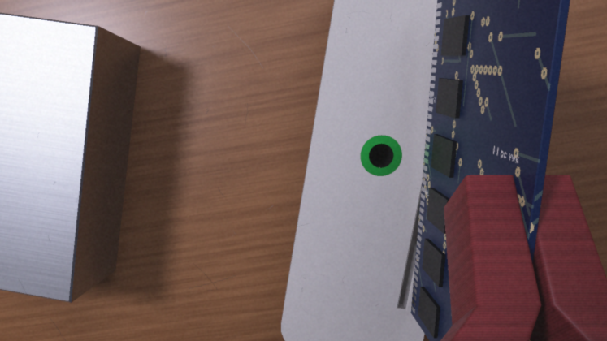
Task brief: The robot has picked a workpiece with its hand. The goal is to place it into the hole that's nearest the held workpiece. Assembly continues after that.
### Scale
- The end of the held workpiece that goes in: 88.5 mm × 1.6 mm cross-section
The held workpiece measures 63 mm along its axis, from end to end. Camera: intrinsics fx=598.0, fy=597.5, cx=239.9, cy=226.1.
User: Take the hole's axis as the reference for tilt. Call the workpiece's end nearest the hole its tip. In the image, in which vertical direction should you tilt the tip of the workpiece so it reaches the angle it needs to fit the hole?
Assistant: Down

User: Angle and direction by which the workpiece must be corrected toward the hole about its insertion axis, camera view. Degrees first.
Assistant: 8° clockwise

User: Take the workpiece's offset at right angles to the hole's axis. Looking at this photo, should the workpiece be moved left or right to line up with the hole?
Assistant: It should be moved right.

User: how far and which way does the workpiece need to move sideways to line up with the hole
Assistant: 3 mm right

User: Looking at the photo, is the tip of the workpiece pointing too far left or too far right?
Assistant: It's pointing too far left.

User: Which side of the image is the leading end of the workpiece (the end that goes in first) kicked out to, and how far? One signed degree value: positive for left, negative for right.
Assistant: 6°

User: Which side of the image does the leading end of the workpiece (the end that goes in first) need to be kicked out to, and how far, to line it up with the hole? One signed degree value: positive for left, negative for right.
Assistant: -6°
